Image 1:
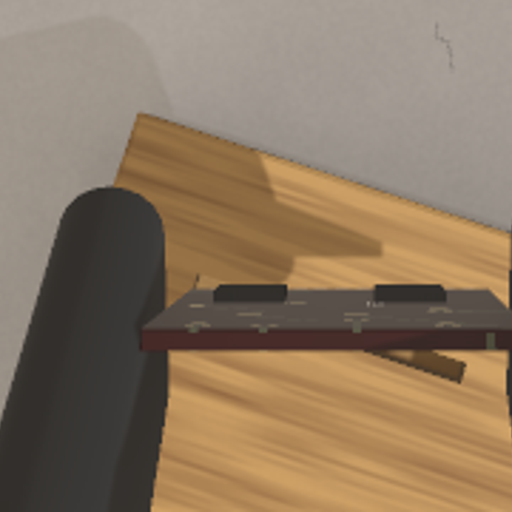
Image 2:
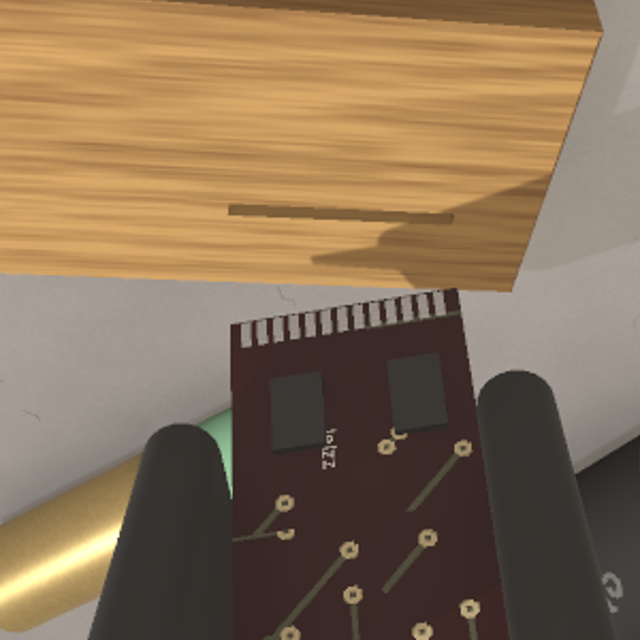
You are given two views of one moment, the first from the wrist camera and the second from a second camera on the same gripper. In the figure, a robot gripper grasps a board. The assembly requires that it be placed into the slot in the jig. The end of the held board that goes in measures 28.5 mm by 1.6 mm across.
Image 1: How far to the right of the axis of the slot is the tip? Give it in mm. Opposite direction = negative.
1.2

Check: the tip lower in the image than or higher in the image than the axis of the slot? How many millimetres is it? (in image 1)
Higher, 4.0 mm

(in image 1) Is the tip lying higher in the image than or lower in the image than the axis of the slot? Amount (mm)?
Higher, 4.0 mm

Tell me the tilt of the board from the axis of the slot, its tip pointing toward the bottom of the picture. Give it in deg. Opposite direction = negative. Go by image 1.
0

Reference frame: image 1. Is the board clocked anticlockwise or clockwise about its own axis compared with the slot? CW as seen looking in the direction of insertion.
Anticlockwise

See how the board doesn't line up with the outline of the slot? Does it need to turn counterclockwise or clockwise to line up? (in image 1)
clockwise
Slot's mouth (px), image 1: (328, 328)
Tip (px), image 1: (339, 296)
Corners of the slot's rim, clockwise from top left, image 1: (197, 273), (467, 363), (460, 384), (190, 294)
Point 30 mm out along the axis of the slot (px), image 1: (324, 358)
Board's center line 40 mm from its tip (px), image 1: (336, 334)
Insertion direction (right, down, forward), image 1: [0.00, 0.18, 0.98]
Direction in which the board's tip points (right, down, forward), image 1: [0.00, 0.18, 0.98]
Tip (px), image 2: (344, 308)
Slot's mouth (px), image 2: (342, 214)
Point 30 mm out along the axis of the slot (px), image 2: (359, 413)
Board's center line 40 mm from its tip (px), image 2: (370, 615)
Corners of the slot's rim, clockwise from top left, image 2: (229, 203), (455, 213), (451, 225), (227, 215)
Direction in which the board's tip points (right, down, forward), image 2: [-0.08, -0.70, 0.71]
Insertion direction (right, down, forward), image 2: [-0.08, -0.70, 0.71]
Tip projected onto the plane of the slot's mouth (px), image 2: (338, 236)
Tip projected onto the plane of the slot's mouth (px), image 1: (340, 288)
